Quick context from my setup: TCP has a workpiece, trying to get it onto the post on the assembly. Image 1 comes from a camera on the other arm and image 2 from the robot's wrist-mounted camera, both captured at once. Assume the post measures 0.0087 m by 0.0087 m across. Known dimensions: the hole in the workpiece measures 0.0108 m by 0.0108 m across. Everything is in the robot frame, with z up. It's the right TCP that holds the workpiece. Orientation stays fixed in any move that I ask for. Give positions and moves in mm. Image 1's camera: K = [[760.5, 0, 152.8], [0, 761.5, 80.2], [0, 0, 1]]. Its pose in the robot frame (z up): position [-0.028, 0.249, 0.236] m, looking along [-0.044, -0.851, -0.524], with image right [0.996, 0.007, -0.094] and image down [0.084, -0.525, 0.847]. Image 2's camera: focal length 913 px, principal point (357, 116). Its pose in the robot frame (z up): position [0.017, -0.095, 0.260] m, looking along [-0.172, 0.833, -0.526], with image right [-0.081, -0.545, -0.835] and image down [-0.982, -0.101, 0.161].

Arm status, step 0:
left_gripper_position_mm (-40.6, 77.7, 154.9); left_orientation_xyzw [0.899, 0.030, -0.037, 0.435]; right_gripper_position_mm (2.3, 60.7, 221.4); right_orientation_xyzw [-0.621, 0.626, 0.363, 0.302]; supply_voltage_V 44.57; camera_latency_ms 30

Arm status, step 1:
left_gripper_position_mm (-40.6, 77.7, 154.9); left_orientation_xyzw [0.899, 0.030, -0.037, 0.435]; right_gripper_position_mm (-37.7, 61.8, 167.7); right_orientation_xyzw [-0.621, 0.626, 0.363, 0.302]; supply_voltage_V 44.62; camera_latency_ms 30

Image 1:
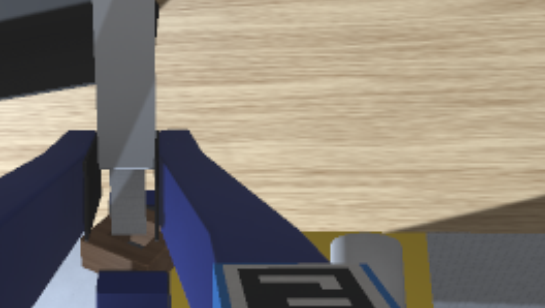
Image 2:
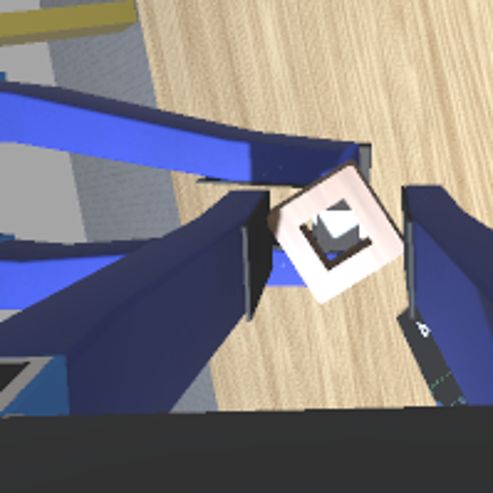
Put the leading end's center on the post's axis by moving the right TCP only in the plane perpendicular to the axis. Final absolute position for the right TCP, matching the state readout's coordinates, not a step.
(-39.3, 61.8, 167.9)

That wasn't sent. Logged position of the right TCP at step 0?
(2.3, 60.7, 221.4)
